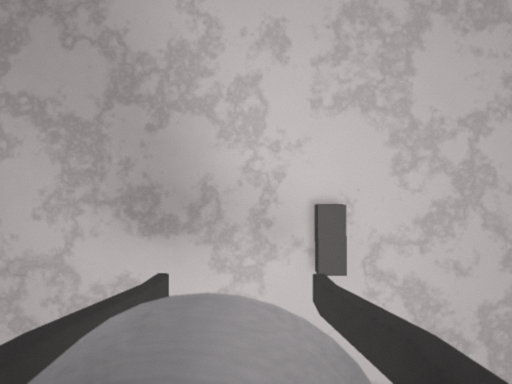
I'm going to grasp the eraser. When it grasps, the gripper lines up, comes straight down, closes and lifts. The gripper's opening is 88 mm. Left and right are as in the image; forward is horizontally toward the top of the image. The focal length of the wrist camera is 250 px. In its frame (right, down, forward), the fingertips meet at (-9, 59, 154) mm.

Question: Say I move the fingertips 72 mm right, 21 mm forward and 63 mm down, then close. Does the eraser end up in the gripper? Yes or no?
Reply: Yes
